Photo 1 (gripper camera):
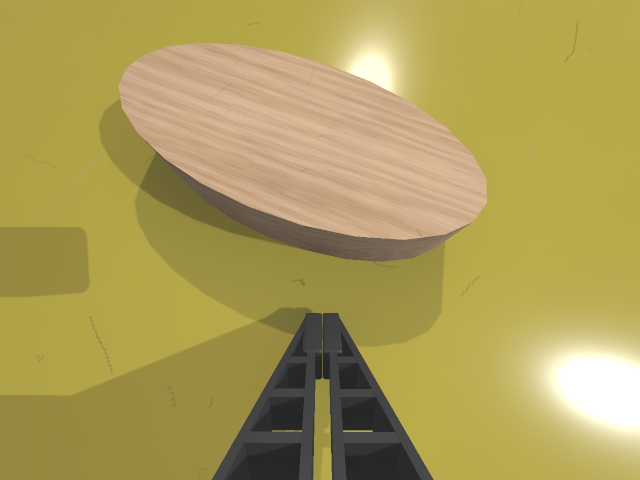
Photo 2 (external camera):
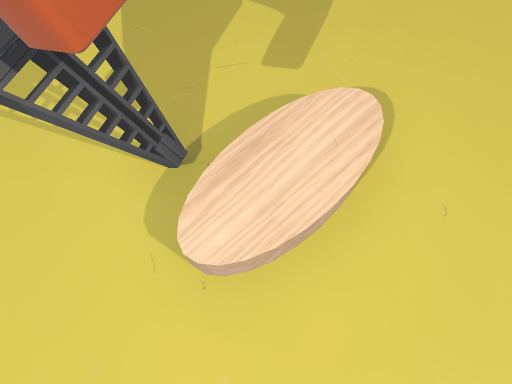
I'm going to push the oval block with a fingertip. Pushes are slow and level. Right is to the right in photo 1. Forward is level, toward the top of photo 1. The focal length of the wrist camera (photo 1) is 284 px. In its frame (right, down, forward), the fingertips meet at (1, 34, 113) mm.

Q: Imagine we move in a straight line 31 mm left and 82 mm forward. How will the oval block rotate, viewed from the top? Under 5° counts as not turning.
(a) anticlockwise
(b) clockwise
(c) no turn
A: b
